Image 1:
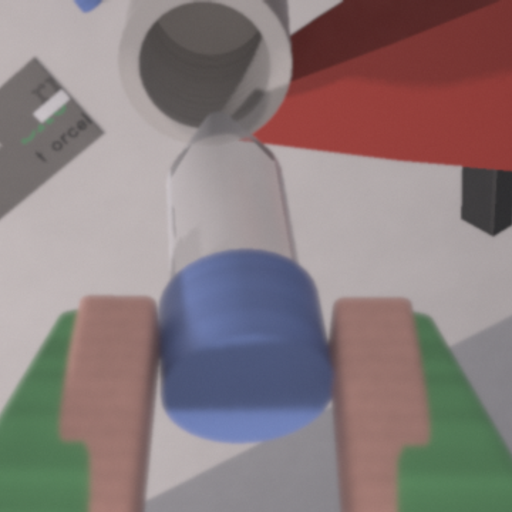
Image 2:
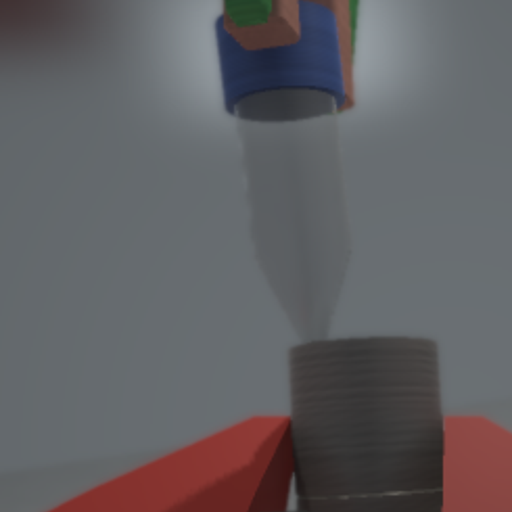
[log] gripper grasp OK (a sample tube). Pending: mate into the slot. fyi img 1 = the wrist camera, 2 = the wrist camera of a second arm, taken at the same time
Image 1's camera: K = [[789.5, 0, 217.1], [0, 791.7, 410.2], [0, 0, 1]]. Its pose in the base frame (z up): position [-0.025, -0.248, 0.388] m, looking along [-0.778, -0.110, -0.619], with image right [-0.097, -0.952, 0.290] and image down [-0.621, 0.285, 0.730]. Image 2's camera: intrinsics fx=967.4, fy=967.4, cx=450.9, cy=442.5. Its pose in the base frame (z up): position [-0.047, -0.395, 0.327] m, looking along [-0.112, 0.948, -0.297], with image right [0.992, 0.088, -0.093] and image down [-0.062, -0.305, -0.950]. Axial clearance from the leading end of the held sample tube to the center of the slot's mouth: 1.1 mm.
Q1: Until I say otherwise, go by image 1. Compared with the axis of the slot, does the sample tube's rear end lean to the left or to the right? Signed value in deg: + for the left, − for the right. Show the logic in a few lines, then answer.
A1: Leading end at (218, 123)
30 mm back along its center line: (237, 300)
If it were straight, that would be at (209, 293)
The difference has a component of 29.0 px to the right
At about 10.06 px/mm, that's 29.0 / 10.06 = 2.9 mm
Its rear end leans asin(2.9 / 30) = 6° that way, so its leading end points to the left
=> -6
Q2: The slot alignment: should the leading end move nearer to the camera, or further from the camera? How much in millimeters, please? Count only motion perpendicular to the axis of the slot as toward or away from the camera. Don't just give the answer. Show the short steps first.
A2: Image 1: leading end at (218, 123), slot at (204, 69)
Image 2: leading end at (314, 341), slot at (363, 347)
Let g be the gap along the axis, d the offset away from image 1's camera, and s the offset to the right in image 1
s ≈ 2.0 mm
In image 1 it looks 5.9 mm out along the axis: 0.47 g + 0.88 d - 0.02 s = 5.9
In image 2 it looks 1.1 mm out along the axis: 0.99 g - 0.04 d + 0.12 s = 1.1
Solving: g = 1.1 mm, d = 6.2 mm
=> Nearer, 6.2 mm
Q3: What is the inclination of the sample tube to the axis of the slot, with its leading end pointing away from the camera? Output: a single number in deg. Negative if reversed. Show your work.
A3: If it were straight, the sample tube would be seen about 32° from end-on
It's seen about 34° from end-on
Its rear end leans 34 - 32 = 2° further from the camera, so its leading end points nearer to the camera
=> -2
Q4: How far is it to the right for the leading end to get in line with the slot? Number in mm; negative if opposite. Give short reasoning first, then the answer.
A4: Leading end at (218, 123), slot at (204, 69)
Gap along the axis ≈ 1.1 mm
Pushed straight in, it lands at (218, 118)
Its miss has a component of 16.8 px to the right
Scale that way ≈ 8.32 px/mm
Offset = 16.8 / 8.32 = 2.0 mm
=> -2.0
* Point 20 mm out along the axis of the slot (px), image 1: (196, 171)
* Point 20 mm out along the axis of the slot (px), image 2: (354, 199)
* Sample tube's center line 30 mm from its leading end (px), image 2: (286, 115)
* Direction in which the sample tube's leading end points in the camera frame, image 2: [0.11, 0.99, 0.06]
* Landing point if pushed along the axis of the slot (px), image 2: (314, 350)
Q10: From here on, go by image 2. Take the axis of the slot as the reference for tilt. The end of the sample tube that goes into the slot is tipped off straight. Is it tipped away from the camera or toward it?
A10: away
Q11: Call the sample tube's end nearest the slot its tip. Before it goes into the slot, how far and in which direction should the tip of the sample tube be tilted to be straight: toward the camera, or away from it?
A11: 5° toward the camera
